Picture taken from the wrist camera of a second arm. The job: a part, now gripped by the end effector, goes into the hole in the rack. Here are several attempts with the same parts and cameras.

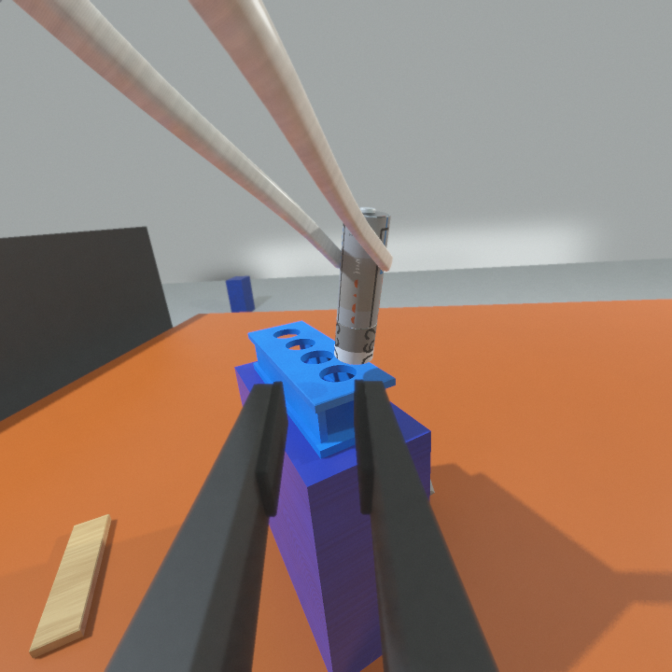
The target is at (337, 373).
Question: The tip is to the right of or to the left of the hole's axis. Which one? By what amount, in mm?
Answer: 6 mm right
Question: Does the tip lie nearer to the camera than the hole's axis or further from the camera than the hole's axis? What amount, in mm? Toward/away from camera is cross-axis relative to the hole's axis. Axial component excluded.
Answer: 5 mm nearer
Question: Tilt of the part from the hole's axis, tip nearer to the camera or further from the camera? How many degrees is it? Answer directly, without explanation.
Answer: 6.8° further
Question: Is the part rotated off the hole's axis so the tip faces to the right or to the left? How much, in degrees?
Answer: 8.0° left
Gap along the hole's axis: 9 mm

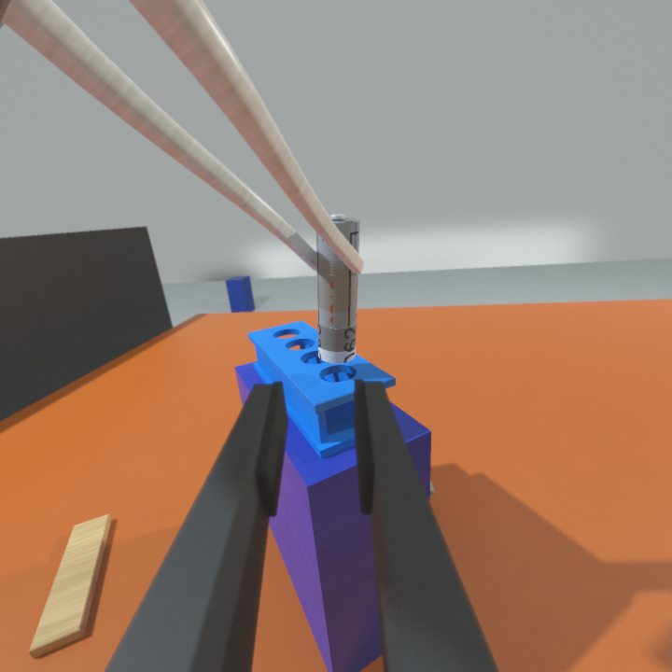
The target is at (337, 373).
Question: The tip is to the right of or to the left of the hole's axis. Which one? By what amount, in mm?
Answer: 0 mm
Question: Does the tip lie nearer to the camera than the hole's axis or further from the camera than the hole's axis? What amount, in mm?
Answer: 0 mm
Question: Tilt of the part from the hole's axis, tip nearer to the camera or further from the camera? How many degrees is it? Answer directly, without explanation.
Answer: 4.5° further
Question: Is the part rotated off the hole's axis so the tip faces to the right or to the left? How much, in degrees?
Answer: 4.7° left
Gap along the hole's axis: 8 mm

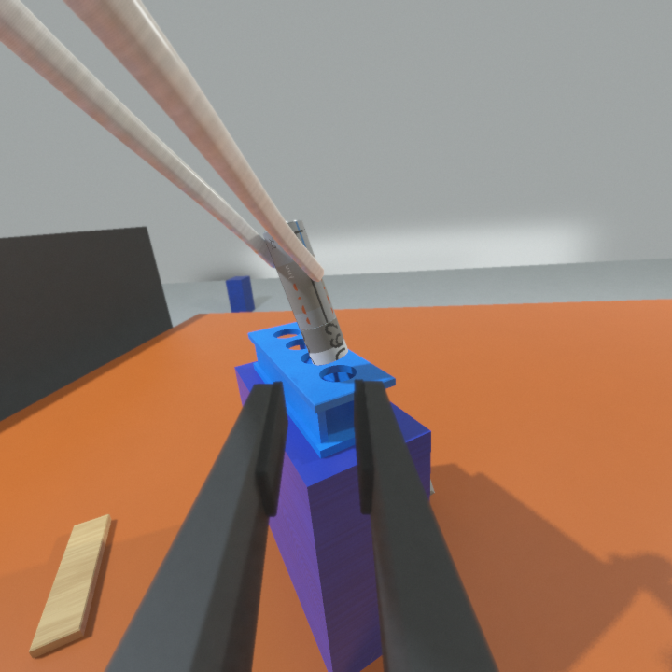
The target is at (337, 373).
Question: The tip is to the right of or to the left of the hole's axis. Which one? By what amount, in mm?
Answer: 2 mm left
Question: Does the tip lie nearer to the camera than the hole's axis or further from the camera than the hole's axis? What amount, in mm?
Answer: 2 mm nearer
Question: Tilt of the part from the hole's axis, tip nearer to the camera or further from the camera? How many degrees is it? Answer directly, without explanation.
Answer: 5.0° nearer
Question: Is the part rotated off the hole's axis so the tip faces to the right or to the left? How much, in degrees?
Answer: 14.5° right
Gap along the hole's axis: 8 mm

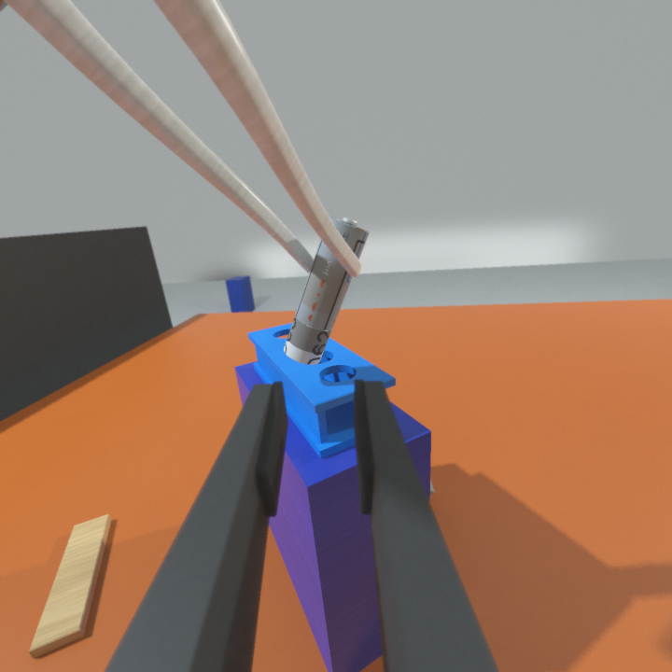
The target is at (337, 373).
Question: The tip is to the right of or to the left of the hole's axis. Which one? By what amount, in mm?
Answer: 13 mm left
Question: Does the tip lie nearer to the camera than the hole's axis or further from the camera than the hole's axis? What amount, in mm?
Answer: 2 mm nearer
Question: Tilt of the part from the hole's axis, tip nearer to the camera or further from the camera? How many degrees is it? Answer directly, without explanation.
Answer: 2.8° further
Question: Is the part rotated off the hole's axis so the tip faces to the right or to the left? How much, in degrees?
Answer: 24.5° left
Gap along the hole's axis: 10 mm

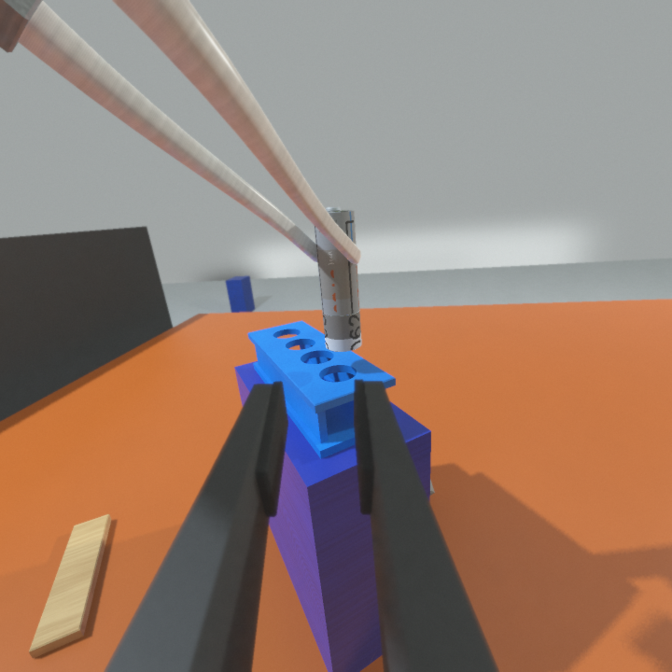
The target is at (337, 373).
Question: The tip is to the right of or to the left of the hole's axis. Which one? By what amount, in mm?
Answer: 3 mm right
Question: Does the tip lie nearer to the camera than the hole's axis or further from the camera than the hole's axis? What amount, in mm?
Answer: 4 mm further
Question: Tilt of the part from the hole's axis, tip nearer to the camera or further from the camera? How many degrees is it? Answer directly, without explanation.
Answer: 0.0°
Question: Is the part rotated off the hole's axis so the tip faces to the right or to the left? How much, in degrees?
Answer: 0.0°
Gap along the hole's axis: 10 mm

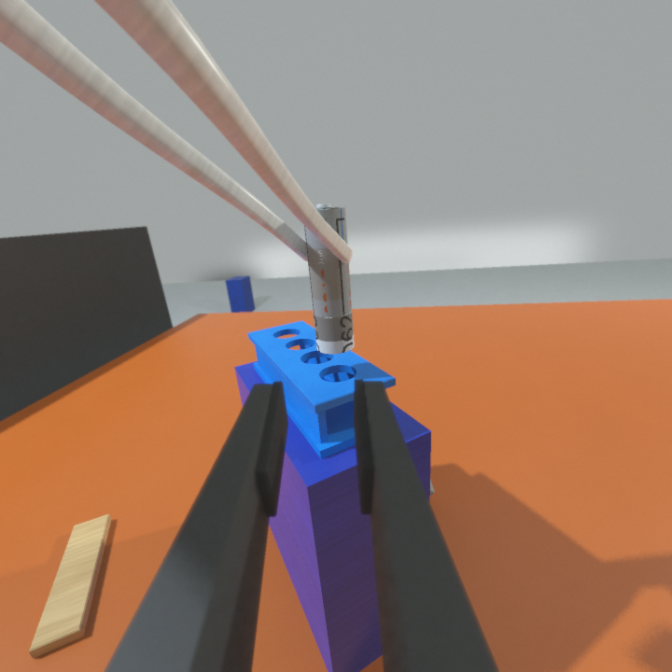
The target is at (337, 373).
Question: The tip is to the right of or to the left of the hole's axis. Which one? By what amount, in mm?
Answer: 0 mm
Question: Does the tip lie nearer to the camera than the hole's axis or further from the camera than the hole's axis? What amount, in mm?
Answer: 0 mm
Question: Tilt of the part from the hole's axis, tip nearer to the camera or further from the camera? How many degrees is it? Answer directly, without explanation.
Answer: 0.0°
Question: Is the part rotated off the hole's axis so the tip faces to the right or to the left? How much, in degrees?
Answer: 0.0°
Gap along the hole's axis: 11 mm

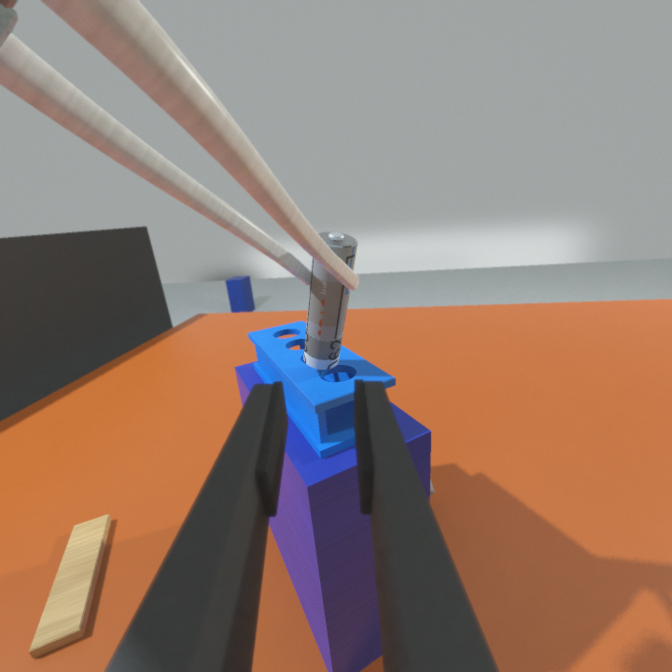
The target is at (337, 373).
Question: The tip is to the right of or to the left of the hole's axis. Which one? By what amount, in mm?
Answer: 6 mm left
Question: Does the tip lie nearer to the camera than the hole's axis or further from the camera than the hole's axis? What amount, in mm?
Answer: 6 mm further
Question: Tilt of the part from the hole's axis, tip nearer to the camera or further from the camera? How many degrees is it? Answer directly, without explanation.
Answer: 15.1° further
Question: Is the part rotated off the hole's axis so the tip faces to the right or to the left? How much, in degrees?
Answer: 10.5° left
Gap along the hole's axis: 4 mm

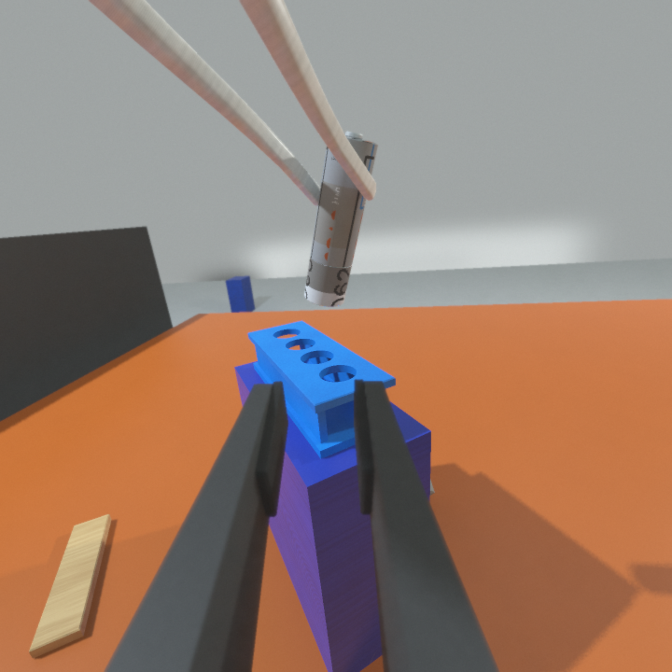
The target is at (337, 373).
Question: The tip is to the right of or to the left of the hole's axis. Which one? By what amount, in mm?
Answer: 3 mm left
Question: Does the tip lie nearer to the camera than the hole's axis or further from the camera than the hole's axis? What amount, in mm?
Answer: 3 mm nearer
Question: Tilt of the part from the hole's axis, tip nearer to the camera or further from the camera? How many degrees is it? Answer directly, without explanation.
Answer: 10.9° further
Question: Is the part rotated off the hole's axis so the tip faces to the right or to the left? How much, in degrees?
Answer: 14.6° left
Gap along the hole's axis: 31 mm
